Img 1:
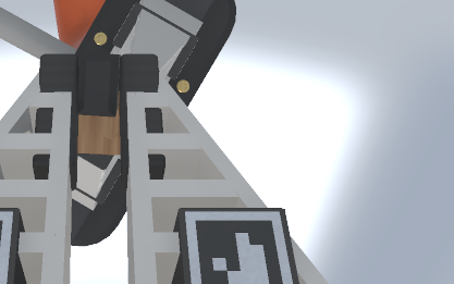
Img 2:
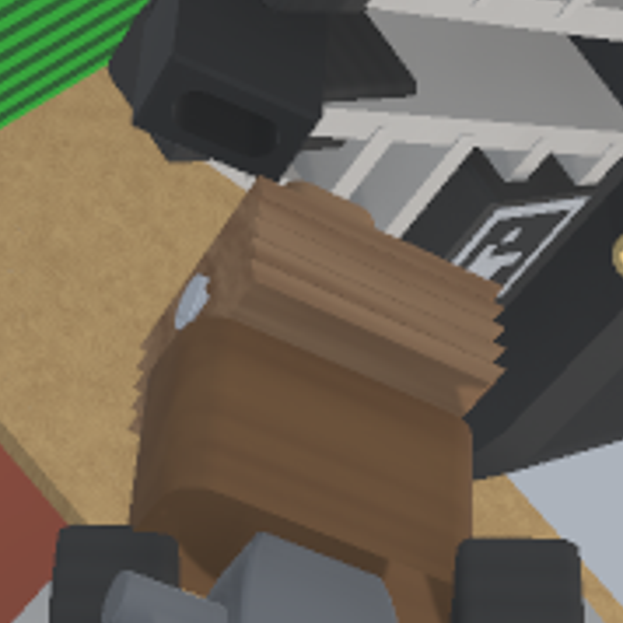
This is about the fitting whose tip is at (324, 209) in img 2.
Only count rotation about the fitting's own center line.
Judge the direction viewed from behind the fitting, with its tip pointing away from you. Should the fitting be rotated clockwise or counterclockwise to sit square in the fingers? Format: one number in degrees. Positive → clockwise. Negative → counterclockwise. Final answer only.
-28
